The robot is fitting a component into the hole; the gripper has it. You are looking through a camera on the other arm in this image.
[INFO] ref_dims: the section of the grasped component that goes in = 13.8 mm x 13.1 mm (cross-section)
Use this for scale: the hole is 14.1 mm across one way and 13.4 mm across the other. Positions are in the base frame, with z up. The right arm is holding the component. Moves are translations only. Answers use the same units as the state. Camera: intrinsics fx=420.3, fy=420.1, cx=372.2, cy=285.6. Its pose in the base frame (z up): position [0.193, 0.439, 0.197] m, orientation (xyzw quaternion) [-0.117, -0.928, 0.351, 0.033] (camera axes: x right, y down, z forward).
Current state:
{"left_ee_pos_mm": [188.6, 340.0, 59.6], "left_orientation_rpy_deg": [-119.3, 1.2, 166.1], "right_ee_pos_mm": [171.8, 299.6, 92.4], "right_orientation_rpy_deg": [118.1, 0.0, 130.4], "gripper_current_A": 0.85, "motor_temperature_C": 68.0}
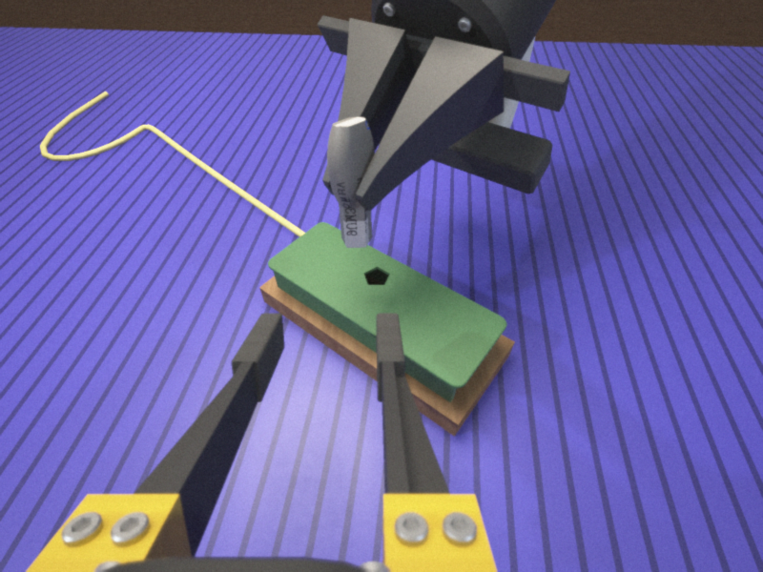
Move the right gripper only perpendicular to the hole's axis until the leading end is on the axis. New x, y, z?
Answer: [160.6, 289.3, 92.4]
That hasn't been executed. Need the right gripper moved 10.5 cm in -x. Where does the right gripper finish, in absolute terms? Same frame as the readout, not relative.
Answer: [66.8, 299.6, 92.4]
